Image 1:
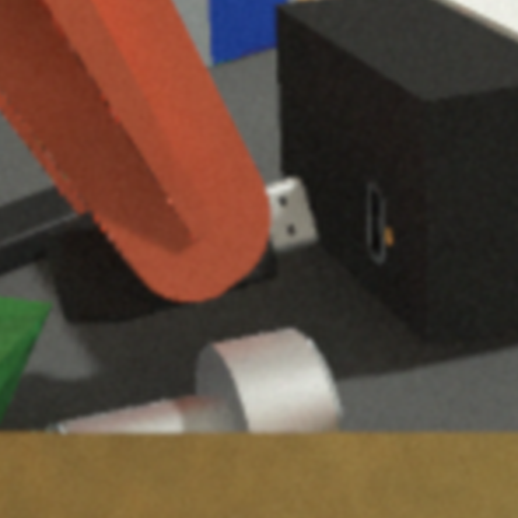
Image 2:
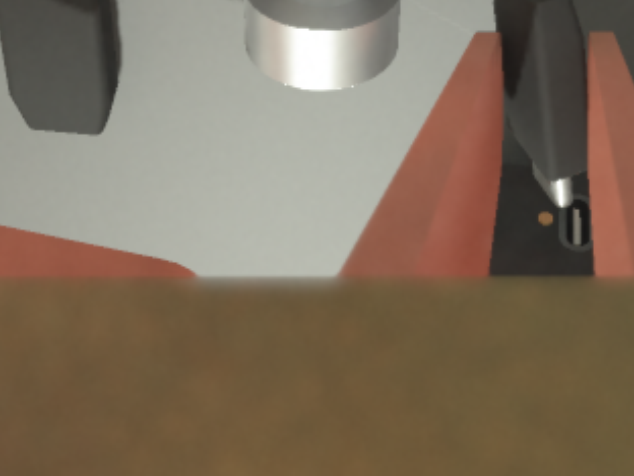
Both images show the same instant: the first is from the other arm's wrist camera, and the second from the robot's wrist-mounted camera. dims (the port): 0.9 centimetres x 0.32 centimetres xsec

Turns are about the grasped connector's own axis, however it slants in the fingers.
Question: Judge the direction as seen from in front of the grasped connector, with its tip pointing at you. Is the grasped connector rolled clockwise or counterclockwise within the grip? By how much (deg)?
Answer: 26° clockwise
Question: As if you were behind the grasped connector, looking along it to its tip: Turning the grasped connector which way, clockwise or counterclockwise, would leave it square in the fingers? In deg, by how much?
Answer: 26° clockwise
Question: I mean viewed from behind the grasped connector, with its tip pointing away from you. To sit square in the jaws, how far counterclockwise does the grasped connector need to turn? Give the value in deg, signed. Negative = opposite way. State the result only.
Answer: -26
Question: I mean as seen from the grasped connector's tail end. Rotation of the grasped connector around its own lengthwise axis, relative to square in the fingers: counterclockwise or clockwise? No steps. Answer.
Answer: counterclockwise
